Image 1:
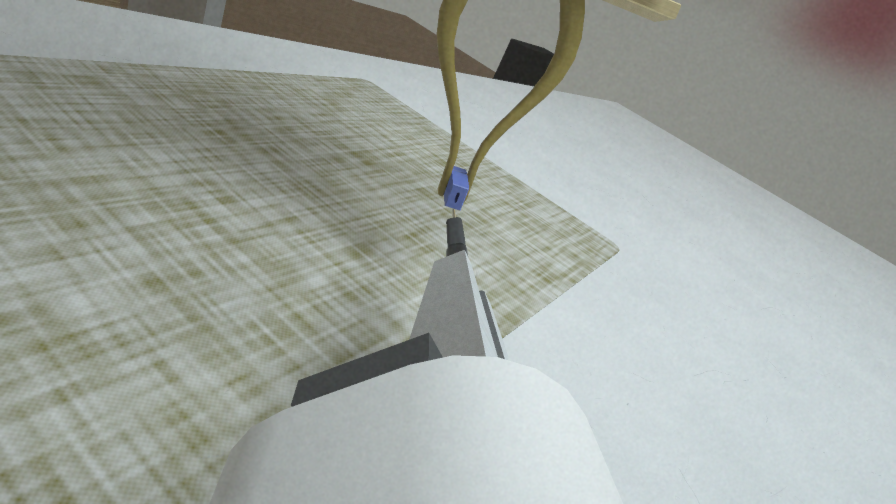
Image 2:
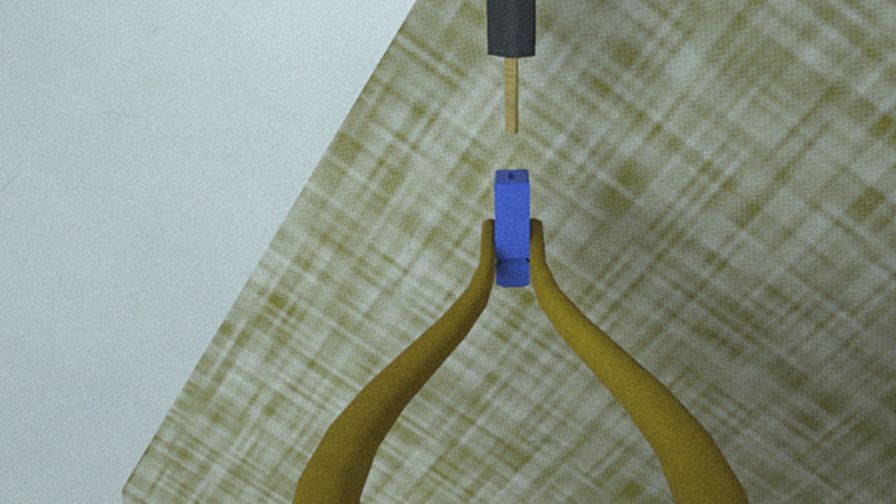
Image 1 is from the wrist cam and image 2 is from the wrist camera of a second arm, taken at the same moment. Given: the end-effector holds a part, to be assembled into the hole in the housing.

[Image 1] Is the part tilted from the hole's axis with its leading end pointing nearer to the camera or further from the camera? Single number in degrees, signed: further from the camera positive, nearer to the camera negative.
0

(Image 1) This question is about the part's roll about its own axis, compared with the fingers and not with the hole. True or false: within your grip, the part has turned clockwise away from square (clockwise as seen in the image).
True

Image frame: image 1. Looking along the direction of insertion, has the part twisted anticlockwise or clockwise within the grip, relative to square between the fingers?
clockwise

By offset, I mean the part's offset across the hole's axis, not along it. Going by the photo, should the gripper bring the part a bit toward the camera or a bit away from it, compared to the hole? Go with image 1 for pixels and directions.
A bit toward the camera, 3.4 mm.

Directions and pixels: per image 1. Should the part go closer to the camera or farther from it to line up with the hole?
Closer

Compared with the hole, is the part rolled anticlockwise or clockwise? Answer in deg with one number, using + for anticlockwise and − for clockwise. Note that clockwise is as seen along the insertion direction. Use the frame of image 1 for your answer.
29

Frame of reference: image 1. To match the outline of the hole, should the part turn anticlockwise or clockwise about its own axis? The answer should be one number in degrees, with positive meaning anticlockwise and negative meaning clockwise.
-29

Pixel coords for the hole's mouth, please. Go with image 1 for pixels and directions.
[456, 197]

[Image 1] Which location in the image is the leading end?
[454, 214]

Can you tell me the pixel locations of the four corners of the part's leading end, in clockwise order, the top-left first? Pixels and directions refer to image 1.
[452, 209], [454, 208], [456, 218], [453, 219]

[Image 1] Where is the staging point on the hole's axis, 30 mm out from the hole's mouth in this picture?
[459, 229]

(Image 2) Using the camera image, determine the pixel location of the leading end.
[511, 131]

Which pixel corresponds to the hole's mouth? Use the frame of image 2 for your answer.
[511, 175]

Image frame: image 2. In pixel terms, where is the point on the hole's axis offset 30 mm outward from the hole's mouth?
[510, 23]

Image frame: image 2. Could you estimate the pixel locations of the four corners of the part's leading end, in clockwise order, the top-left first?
[504, 130], [508, 129], [519, 133], [514, 134]

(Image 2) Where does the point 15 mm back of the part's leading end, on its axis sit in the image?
[511, 57]

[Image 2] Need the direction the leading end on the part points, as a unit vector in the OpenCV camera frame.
[0.05, 0.92, 0.38]

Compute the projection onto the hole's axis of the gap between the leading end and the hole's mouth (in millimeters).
8.4

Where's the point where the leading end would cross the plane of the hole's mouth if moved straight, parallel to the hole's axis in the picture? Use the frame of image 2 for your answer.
[512, 170]

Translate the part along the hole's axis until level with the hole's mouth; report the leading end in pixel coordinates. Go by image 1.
[453, 205]
